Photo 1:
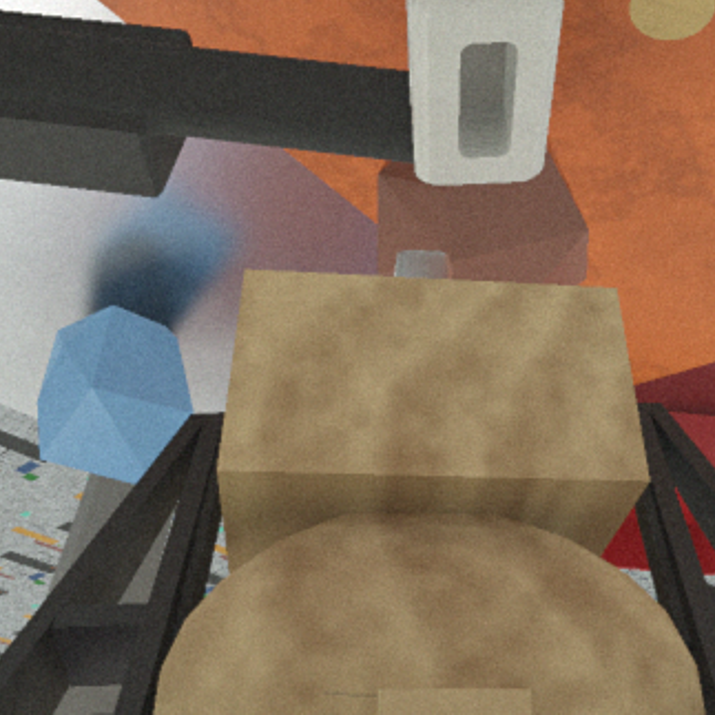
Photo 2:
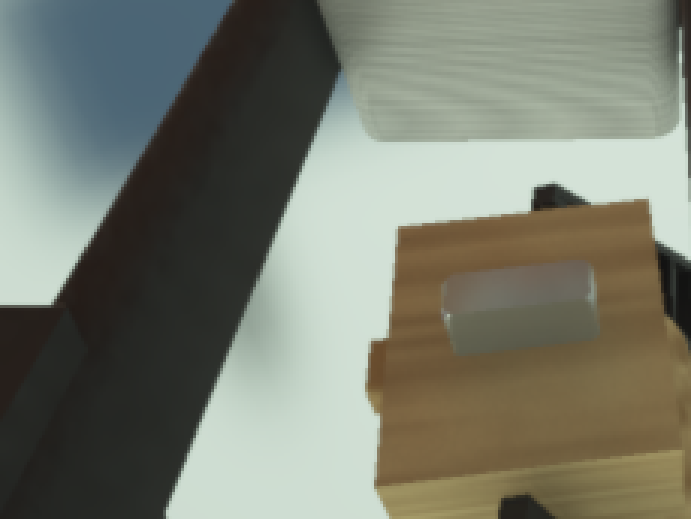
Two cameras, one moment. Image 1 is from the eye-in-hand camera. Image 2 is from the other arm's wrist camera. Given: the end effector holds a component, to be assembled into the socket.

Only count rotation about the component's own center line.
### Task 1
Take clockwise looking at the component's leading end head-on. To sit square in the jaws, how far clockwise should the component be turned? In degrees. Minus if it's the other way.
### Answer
7
